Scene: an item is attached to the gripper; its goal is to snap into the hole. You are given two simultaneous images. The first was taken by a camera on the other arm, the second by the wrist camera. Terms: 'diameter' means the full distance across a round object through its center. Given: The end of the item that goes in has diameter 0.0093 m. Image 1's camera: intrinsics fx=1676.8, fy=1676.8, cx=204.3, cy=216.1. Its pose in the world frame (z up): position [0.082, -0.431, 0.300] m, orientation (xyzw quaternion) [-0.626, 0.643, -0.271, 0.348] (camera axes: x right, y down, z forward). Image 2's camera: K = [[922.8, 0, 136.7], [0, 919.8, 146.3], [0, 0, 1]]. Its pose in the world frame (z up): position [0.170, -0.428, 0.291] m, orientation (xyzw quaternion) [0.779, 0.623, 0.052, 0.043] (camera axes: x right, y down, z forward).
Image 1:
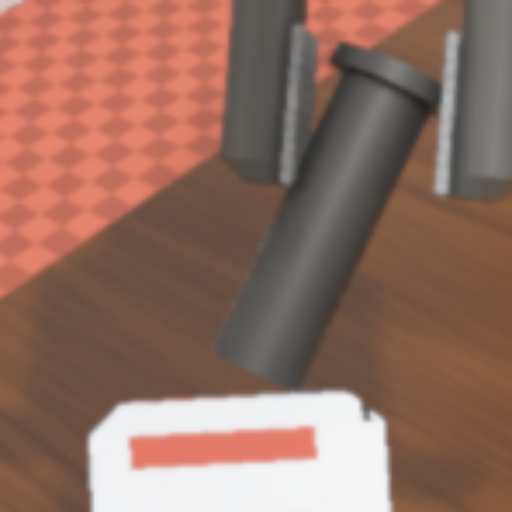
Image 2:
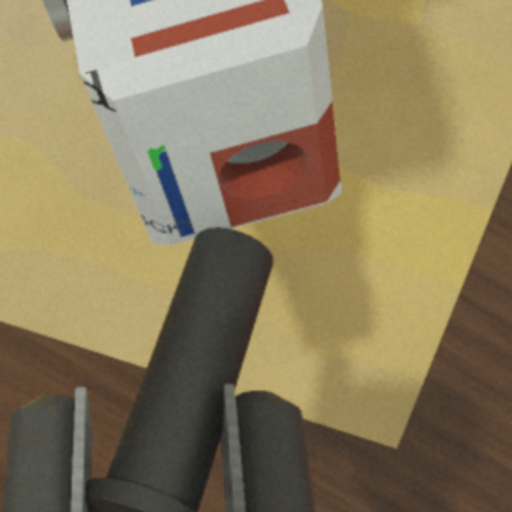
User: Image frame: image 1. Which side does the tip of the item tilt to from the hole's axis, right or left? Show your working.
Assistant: Tip at (254, 370)
30 mm back along its center line: (389, 85)
If it were straight, that would be at (237, 59)
The difference has a component of 149.6 px right
At about 10.44 px/mm, that's 149.6 / 10.44 = 14.3 mm
Its back end leans asin(14.3 / 30) = 28° that way, so its tip points left
Final answer: left

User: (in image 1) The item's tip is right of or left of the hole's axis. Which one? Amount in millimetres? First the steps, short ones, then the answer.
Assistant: Tip at (254, 370), hole at (198, 399)
Gap along the axis ≈ 2.3 mm
Pushed straight in, it lands at (255, 395)
Its miss has a component of 57.2 px right
Scale that way ≈ 10.91 px/mm
Offset = 57.2 / 10.91 = 5.2 mm
Final answer: right, 5.2 mm

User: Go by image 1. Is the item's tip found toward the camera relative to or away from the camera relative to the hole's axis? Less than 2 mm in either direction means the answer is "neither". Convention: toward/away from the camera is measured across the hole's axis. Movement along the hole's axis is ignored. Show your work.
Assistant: Image 1: tip at (254, 370), hole at (198, 399)
Image 2: tip at (233, 252), hole at (263, 170)
Let g be the gap along the axis, d the offset away from image 1's camera, and s the offset to the right in image 1
s ≈ 5.2 mm
In image 1 it looks 2.4 mm out along the axis: 1.0 g + 0.01 d = 2.4
In image 2 it looks 7.7 mm out along the axis: 0.81 g + 0.58 d - 0.04 s = 7.7
Solving: g = 2.3 mm, d = 10.4 mm
Final answer: away

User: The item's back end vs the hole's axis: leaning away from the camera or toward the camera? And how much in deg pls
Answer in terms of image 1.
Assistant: toward, 5 degrees

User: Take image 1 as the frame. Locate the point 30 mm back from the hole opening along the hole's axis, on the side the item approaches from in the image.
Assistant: (181, 66)

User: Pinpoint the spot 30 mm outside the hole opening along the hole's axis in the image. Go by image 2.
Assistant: (351, 447)

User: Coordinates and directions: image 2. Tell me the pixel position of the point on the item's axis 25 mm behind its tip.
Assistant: (162, 462)

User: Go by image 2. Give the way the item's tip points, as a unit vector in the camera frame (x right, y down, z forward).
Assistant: [0.33, -0.75, 0.57]

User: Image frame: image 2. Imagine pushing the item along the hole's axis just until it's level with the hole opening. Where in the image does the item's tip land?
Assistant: (228, 235)

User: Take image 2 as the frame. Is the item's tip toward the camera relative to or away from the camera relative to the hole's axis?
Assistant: away
